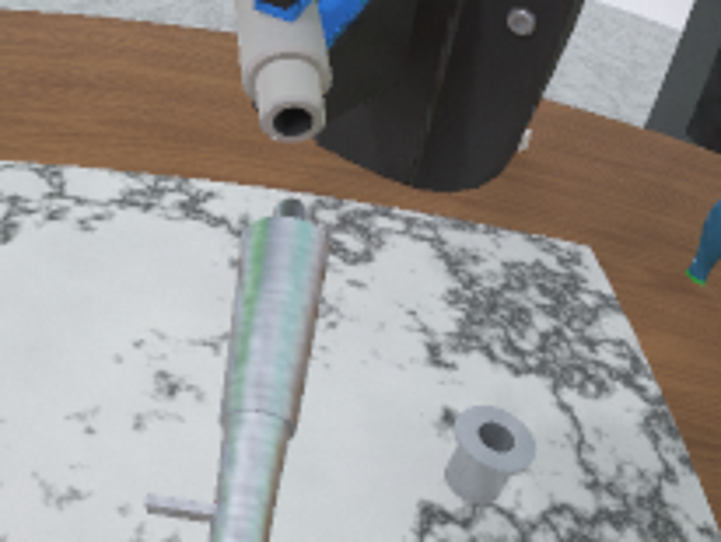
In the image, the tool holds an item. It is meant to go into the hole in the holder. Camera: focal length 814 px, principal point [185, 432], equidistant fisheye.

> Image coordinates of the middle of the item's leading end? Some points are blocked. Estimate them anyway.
[291, 205]
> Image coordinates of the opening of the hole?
[293, 122]
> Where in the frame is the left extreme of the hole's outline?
[273, 124]
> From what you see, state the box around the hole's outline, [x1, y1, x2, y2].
[273, 107, 313, 135]
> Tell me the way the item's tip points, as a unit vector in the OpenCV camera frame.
[0.18, -0.90, 0.40]
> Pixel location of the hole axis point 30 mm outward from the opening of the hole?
[322, 364]
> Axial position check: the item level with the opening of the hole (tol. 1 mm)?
no
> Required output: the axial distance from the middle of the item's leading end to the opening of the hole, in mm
6.8
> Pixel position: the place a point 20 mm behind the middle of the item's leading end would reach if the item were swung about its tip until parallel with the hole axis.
[307, 366]
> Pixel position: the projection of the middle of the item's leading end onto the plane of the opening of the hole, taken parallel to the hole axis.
[285, 160]
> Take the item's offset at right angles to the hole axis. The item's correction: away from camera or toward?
Toward the camera.
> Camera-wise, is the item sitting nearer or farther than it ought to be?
farther
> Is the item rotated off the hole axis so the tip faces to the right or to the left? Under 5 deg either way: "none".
right
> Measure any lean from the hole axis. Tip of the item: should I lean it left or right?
Left.
